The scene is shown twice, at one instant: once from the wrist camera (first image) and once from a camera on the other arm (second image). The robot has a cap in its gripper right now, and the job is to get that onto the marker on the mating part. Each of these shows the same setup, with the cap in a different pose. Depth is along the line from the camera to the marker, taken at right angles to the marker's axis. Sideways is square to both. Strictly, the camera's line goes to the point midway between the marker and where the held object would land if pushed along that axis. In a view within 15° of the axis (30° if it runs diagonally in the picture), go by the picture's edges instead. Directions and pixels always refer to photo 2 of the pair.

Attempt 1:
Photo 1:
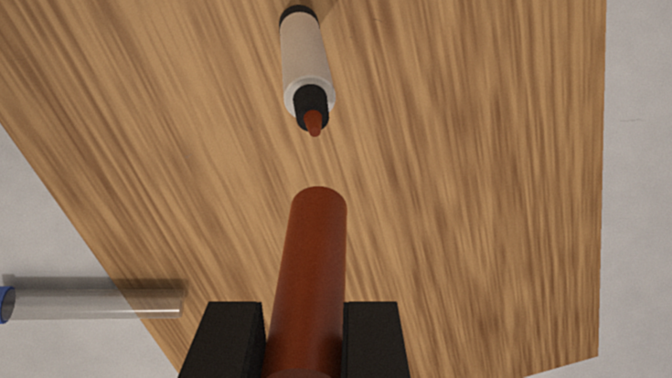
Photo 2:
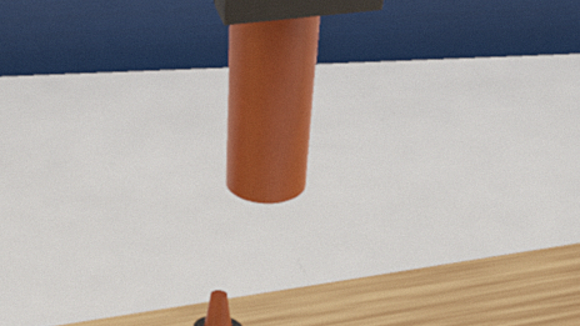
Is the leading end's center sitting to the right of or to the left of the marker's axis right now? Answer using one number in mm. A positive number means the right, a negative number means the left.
7.4
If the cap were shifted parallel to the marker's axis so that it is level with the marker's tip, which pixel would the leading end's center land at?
(260, 295)
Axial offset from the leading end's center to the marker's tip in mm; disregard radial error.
22.6 mm

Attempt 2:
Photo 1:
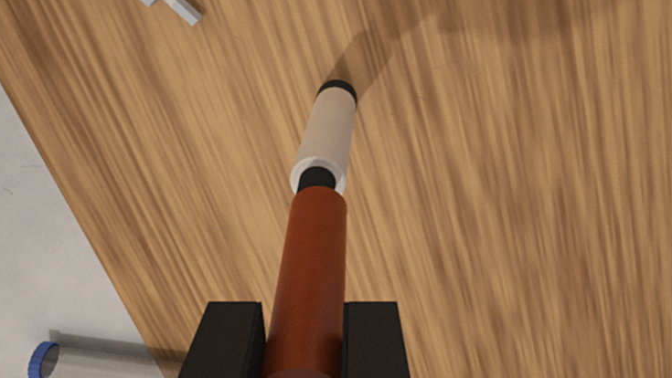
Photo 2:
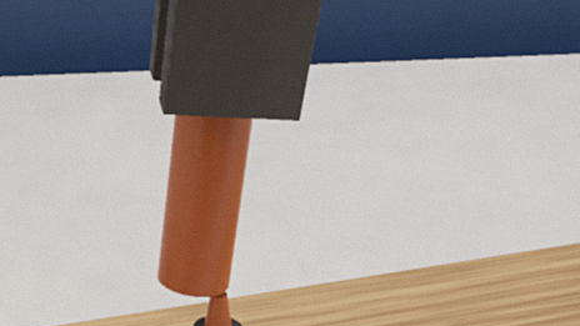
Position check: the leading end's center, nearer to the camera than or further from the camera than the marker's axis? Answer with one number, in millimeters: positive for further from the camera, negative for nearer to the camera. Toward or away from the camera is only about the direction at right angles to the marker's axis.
2.2
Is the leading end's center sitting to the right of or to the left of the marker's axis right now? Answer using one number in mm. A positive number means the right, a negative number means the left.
-4.8
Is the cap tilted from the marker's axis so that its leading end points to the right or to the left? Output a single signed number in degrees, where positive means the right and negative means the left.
-6
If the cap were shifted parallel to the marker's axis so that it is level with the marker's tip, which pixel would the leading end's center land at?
(192, 287)
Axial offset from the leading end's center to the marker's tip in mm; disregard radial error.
1.2 mm

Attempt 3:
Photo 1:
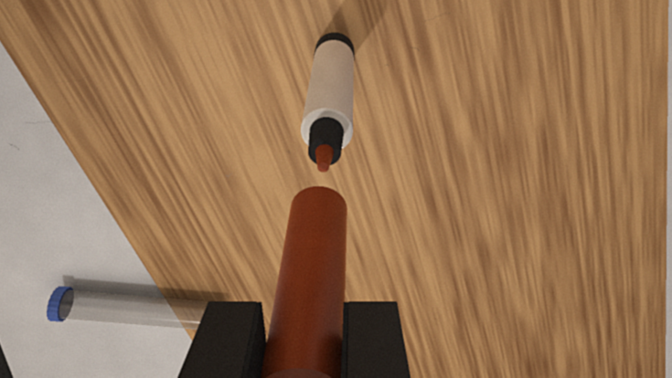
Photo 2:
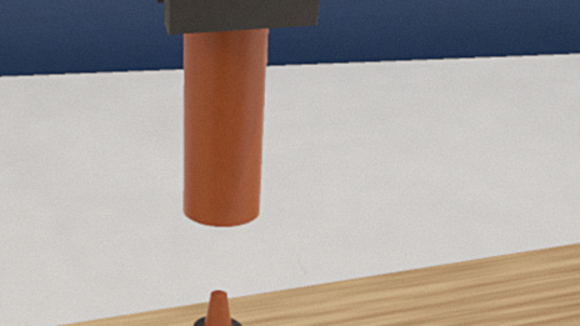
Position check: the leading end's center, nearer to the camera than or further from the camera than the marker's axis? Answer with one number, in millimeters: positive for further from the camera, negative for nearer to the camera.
0.0
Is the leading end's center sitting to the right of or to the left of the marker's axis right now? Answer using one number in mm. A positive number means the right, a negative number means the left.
0.0
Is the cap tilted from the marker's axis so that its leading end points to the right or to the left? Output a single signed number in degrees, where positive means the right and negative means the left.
0
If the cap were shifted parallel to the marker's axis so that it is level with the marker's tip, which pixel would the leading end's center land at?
(218, 293)
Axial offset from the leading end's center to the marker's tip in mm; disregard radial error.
17.1 mm

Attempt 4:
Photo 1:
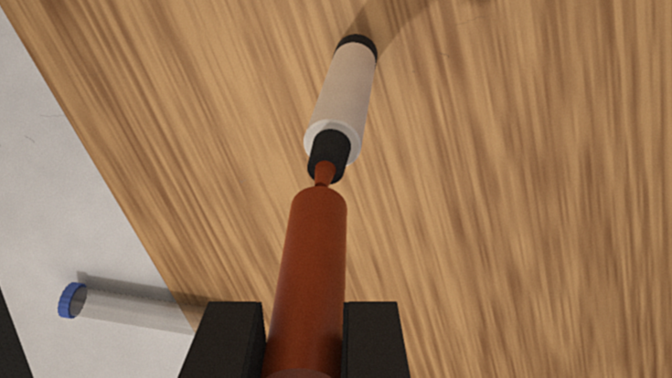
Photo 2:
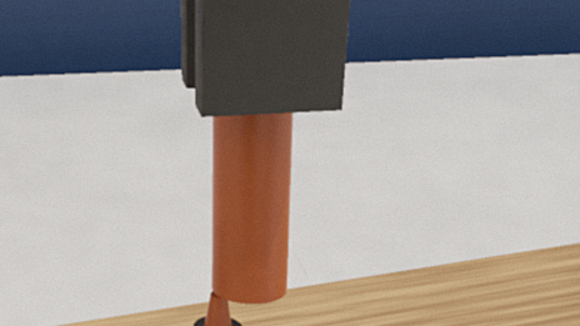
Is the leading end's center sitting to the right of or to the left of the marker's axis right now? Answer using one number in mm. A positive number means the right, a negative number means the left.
5.3
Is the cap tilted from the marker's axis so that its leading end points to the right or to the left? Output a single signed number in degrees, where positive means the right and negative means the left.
1
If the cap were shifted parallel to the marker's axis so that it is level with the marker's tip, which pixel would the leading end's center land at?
(248, 294)
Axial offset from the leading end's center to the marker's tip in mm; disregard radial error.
1.0 mm

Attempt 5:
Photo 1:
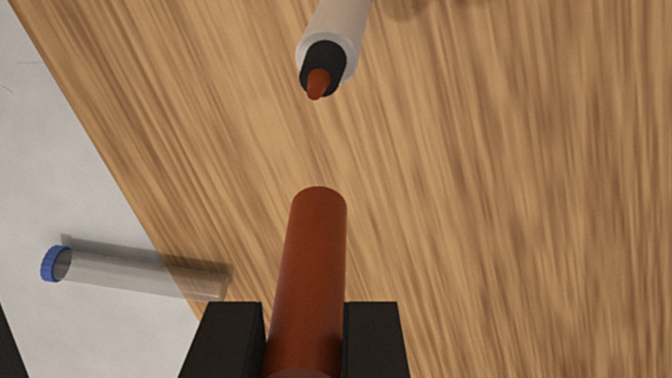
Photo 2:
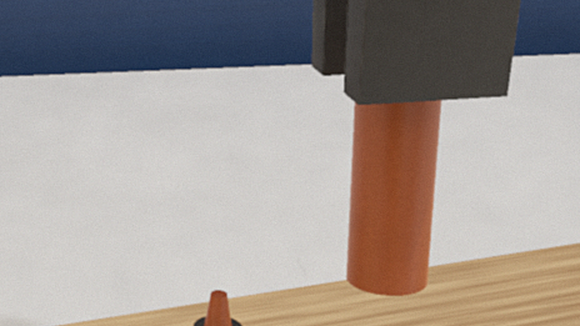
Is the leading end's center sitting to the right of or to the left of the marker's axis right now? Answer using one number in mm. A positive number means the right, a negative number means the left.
28.6
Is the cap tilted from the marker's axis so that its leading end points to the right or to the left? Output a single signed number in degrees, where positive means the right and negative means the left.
2
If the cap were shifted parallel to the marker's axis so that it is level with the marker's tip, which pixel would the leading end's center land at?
(384, 290)
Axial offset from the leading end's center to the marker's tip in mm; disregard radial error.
1.9 mm
